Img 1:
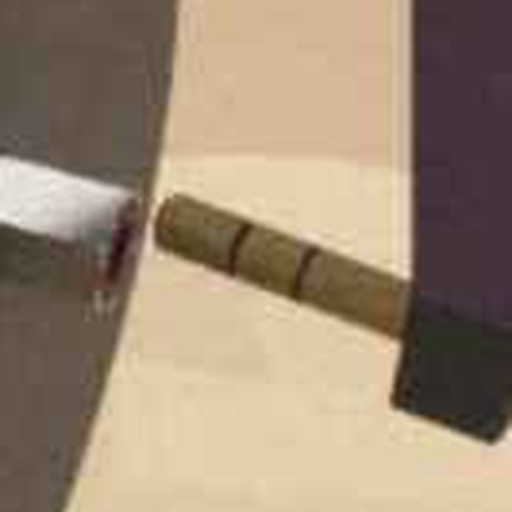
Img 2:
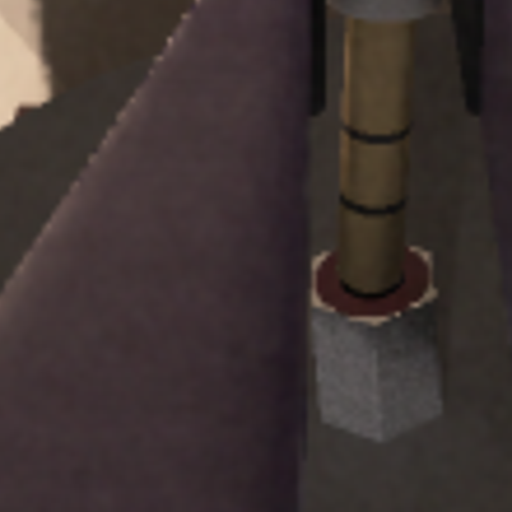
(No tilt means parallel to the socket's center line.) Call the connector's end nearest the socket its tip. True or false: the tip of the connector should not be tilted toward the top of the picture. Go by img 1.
True
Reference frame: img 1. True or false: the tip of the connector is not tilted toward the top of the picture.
False
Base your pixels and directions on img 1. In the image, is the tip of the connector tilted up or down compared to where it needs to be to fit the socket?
up
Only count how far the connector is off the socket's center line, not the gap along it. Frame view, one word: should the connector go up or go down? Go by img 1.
down
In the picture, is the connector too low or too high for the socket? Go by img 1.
It's too high in the picture.
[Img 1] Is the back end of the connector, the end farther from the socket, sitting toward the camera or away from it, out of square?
Toward the camera
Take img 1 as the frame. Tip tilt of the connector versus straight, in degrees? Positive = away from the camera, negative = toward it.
+4°
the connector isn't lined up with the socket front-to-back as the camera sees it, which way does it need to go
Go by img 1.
back, away from the camera
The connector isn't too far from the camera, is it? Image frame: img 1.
No, it isn't.
